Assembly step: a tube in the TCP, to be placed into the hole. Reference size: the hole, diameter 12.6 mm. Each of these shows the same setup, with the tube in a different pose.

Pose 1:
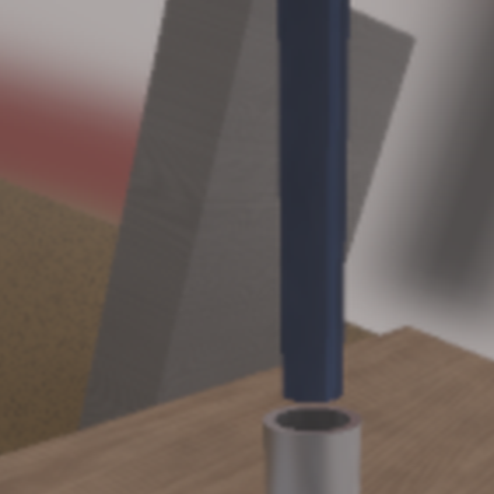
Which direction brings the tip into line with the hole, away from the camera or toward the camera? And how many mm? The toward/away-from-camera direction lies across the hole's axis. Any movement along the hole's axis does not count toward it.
0.0 mm
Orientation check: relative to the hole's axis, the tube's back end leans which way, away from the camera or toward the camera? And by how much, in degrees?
0°
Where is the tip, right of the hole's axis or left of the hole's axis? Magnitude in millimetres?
0.0 mm

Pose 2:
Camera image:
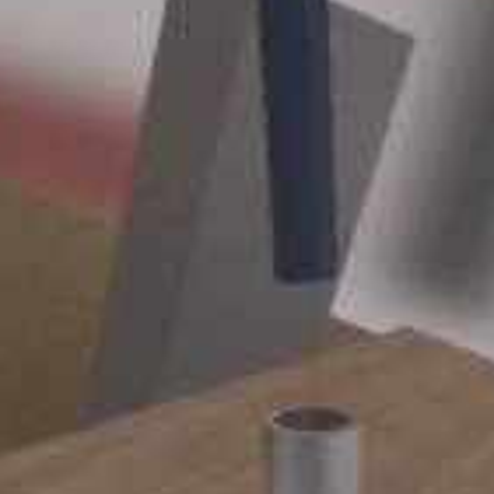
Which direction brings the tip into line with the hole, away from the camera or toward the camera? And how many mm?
2.8 mm toward
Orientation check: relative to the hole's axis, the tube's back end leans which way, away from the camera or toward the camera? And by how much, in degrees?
1° away
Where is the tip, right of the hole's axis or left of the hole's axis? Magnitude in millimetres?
1.0 mm left

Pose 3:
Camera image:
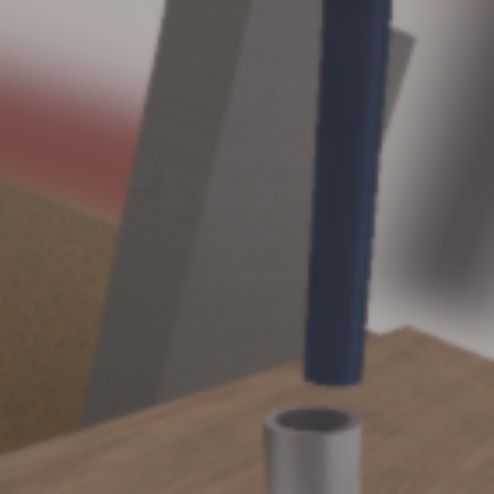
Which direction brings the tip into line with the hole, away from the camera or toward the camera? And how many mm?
6.2 mm toward
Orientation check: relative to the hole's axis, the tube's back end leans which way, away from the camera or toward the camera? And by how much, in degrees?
0°
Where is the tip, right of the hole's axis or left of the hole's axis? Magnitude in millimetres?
3.3 mm right

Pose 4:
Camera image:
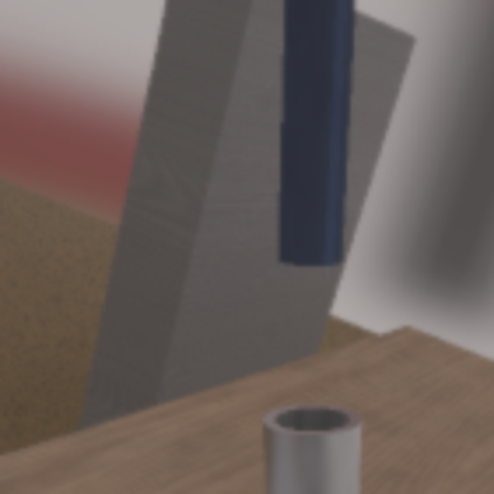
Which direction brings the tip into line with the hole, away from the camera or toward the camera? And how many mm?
1.5 mm toward
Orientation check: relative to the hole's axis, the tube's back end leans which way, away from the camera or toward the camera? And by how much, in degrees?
1° away
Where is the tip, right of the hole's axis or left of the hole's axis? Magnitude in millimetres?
0.4 mm left

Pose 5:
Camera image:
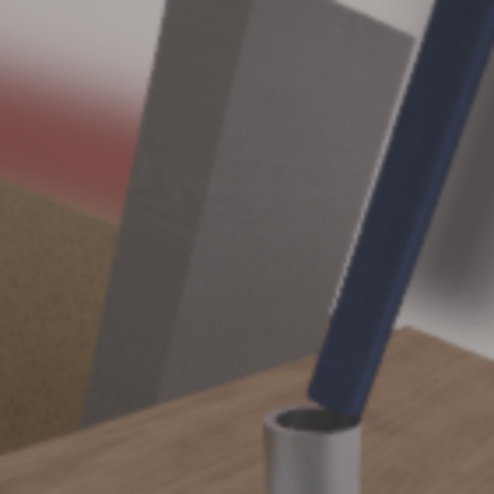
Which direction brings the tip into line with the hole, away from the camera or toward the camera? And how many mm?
2.1 mm toward
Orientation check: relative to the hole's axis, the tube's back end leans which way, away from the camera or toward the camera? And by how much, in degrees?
2° away
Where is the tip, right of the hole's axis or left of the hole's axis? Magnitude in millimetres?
3.7 mm right

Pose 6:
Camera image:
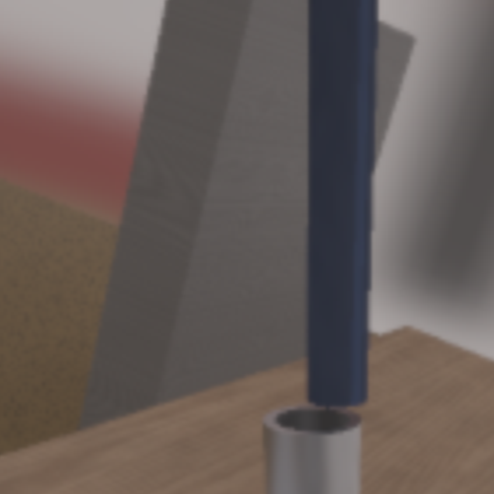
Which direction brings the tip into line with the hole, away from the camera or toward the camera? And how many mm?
3.2 mm toward
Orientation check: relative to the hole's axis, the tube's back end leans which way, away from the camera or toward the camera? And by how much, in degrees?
2° away
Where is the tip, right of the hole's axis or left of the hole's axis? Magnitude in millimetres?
4.0 mm right

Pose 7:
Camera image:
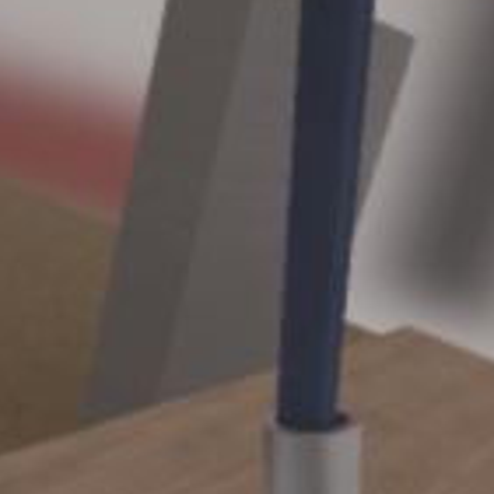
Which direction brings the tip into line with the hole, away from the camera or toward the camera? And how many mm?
1.6 mm toward
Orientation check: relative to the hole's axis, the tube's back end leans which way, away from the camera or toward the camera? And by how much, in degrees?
6° toward
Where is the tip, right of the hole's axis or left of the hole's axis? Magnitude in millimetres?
1.0 mm left

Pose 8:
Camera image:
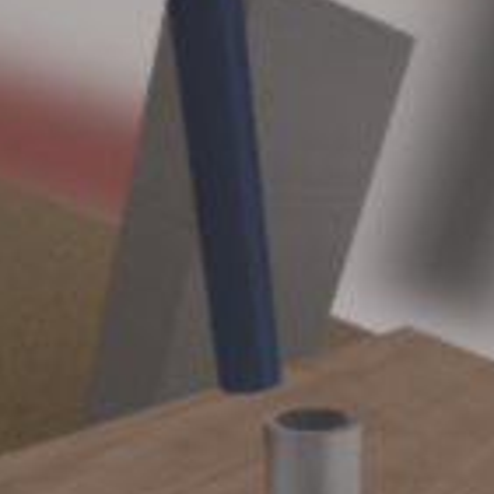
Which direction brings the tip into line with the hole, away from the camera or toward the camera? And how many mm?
3.7 mm away
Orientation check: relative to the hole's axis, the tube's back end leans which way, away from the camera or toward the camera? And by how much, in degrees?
3° toward
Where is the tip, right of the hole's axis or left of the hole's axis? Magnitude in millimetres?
9.9 mm left
